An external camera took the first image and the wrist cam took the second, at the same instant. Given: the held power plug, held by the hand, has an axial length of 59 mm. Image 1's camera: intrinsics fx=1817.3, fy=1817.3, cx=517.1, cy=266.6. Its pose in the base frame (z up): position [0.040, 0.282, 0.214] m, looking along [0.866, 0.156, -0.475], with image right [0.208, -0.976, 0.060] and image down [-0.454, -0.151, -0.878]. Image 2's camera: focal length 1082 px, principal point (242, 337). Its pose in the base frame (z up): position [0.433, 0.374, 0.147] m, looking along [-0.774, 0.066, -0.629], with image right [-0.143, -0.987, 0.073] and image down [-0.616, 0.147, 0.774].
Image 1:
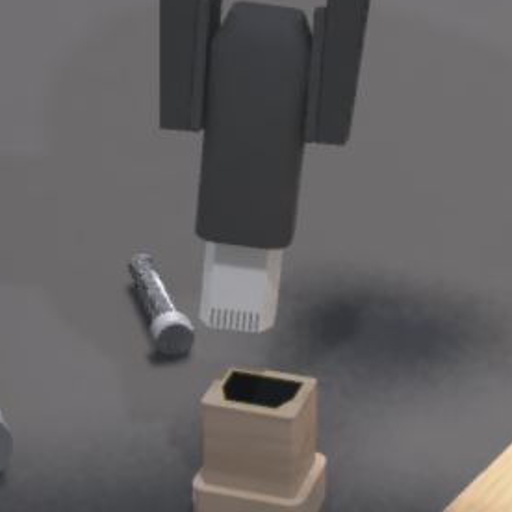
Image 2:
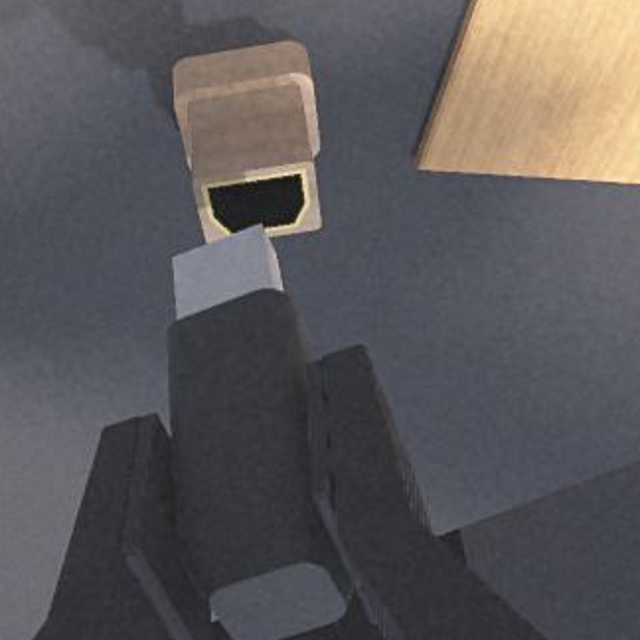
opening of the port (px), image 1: (259, 390)
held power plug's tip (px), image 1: (236, 321)
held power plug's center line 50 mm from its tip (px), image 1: (262, 61)
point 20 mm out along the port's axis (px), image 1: (258, 298)
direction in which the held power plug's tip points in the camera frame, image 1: [-0.14, 0.94, 0.32]
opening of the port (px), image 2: (258, 205)
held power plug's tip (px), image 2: (229, 264)
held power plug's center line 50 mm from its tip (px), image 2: (268, 536)
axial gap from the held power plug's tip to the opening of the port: 13 mm
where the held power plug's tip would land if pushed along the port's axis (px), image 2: (223, 201)
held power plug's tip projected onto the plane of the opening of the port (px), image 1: (237, 380)
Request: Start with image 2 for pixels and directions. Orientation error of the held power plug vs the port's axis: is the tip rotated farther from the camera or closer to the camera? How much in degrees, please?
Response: farther, 10 deg
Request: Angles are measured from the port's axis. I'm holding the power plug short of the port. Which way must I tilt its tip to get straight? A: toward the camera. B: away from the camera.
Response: A
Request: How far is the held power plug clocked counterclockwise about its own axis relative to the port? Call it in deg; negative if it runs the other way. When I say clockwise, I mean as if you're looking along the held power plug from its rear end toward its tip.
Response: +13
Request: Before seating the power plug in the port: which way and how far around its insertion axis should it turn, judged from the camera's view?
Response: clockwise 13°
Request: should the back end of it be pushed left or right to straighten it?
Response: left
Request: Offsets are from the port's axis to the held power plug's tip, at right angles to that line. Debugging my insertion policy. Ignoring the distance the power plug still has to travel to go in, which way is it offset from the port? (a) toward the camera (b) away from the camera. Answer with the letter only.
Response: a
